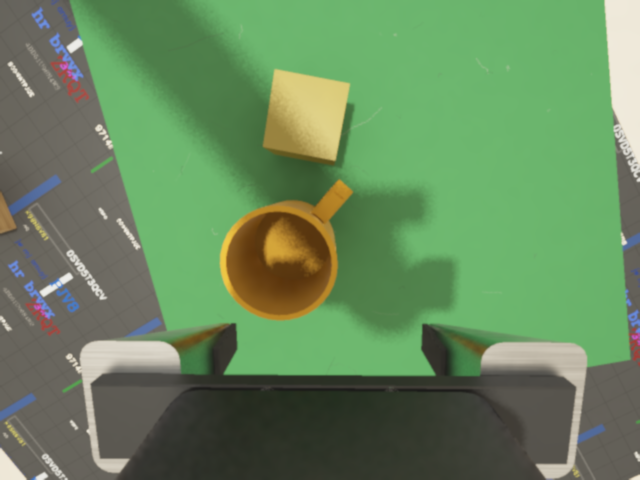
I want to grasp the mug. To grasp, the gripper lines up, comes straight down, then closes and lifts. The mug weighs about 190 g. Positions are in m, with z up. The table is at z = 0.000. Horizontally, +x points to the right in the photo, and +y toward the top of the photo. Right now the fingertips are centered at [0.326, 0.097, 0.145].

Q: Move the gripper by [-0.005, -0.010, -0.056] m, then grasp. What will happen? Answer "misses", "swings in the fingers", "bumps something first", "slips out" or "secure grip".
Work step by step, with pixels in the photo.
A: Open fingertips: [255, 311] and [387, 311]
Their height above the table: 0.089 m
Way in: clear.
Between the pads: nothing. They close 0.004 m short of it.
Answer: misses
